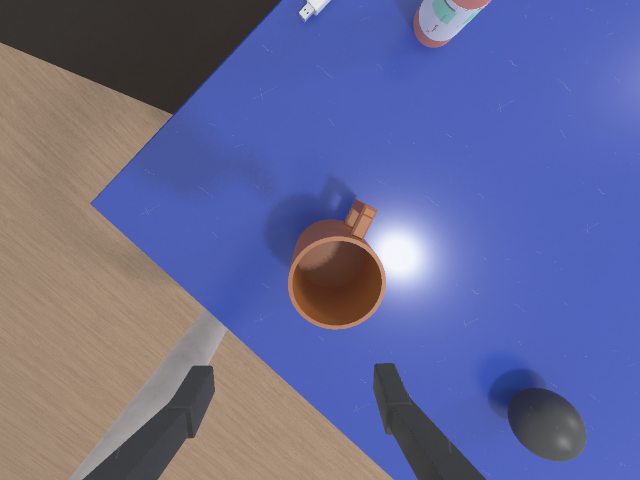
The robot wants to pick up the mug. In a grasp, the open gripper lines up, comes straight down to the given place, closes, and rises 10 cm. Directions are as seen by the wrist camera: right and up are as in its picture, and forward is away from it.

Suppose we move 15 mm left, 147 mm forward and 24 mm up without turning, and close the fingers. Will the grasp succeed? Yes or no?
Yes

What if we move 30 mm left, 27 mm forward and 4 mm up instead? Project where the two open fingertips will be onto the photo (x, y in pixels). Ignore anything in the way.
(173, 347) and (304, 346)

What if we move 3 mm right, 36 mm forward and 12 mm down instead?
(244, 370) and (367, 368)
